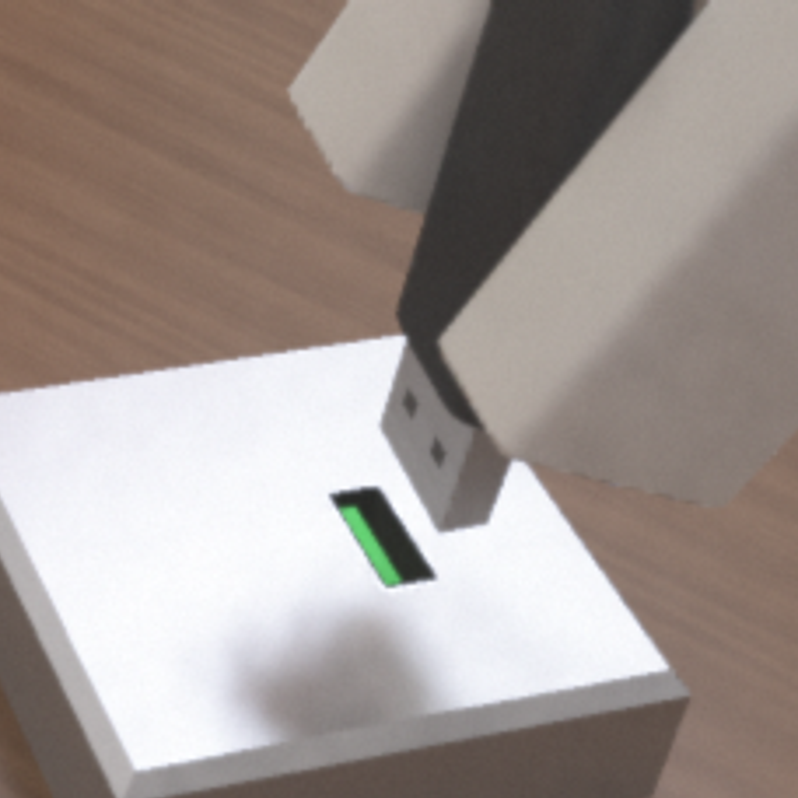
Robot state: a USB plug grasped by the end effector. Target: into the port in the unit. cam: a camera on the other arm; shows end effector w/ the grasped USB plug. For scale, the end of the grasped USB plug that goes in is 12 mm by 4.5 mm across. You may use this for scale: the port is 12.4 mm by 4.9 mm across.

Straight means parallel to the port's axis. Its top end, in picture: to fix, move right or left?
left
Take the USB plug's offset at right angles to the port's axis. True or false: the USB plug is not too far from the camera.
True
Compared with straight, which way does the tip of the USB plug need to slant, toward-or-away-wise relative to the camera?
Toward the camera
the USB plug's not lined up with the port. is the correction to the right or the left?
to the left
